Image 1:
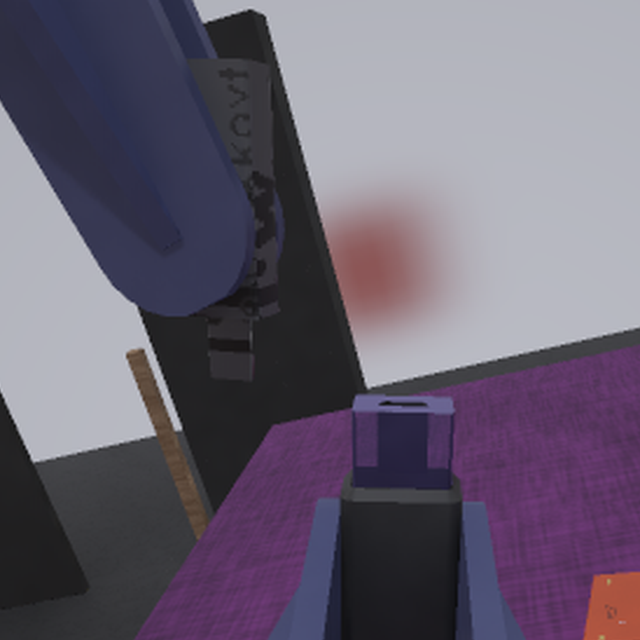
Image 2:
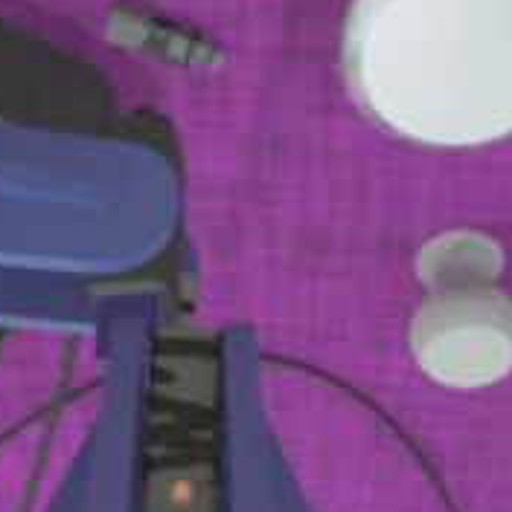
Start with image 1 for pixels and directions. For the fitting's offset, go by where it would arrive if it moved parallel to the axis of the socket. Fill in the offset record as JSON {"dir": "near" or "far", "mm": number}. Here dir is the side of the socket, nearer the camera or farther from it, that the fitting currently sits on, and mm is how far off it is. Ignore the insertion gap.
{"dir": "far", "mm": 13.8}
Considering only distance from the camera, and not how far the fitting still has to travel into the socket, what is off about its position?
It is too far from the camera
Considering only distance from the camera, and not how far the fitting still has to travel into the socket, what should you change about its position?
Move it closer to the camera
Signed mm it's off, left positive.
21.9 mm
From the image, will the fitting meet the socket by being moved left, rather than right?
No
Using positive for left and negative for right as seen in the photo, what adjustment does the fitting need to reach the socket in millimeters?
-21.9 mm
